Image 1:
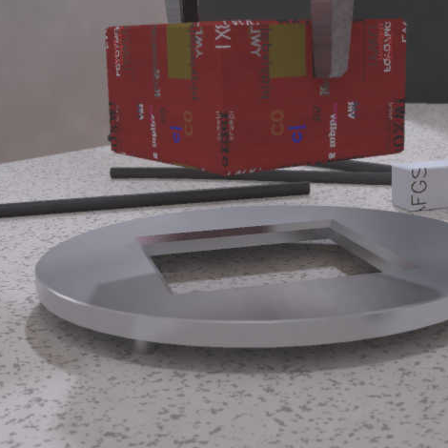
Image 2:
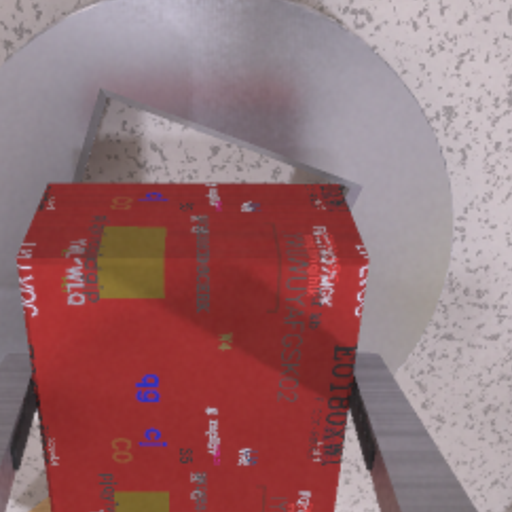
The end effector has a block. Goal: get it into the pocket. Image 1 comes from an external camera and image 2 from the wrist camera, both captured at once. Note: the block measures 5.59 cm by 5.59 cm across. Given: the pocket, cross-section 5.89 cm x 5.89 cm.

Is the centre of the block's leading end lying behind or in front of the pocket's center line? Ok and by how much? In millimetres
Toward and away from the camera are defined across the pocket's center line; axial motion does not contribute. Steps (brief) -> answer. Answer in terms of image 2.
Image 2: leading end at (193, 307), pocket at (187, 259)
Image 1: leading end at (253, 153), pocket at (264, 251)
Let g be the gap along the axis, d the offset away from image 2's camera, and s the offset to the right in image 2
s ≈ 1.4 mm
In image 2 it looks 10.2 mm out along the axis: 0.43 g + 0.9 d - 0.01 s = 10.2
In image 1 it looks 26.1 mm out along the axis: 0.97 g + 0.14 d + 0.2 s = 26.1
Solving: g = 26.8 mm, d = -1.5 mm
Final answer: 1.5 mm in front
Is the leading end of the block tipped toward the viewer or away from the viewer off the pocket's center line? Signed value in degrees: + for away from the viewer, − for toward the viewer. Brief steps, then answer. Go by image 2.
Leading end at (193, 307)
30 mm back along its center line: (192, 390)
If it were straight, that would be at (193, 388)
The difference has a component of 1.7 px away from the viewer
At about 4.53 px/mm, that's 1.7 / 4.53 = 0.4 mm
Its tail end leans asin(0.4 / 30) = 1° that way, so its leading end points toward the viewer
Final answer: -1
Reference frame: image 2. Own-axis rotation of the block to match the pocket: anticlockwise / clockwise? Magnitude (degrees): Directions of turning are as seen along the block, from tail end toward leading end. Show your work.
Across its leading end, its midline runs from (66, 307) to (320, 308)
Matched to the pocket, that would run from (70, 267) to (309, 345)
So it's rolled about 20° anticlockwise
Final answer: 20° clockwise
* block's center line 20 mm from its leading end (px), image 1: (251, 77)
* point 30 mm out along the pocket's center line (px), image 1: (260, 141)
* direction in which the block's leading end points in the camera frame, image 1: [0.02, 0.98, 0.21]
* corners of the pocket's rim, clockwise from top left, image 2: (106, 99), (351, 190), (252, 387), (38, 321)
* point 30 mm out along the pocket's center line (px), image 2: (186, 321)
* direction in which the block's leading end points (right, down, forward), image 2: [0.00, -0.56, 0.83]
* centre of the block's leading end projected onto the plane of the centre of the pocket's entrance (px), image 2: (193, 253)
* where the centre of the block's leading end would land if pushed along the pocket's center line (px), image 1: (256, 251)
